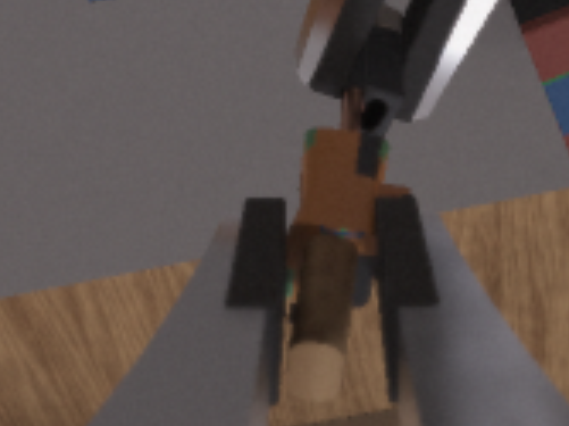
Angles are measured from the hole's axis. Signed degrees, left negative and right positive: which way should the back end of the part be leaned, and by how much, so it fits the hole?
+5°
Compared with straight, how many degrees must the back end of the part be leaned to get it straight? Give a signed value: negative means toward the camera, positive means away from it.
+2°
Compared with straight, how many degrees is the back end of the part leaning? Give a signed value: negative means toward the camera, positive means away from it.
-2°
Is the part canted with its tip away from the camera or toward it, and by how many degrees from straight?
Tip away from the camera, 2°
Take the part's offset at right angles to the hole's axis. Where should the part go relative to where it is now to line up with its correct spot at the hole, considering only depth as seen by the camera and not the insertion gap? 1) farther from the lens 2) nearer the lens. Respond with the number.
1
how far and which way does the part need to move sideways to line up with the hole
3 mm right
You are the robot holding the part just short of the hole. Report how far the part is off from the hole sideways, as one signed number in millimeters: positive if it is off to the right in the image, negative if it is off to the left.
-3 mm
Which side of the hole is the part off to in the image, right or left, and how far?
Left, 3 mm
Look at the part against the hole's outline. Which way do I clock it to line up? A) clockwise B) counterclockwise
A
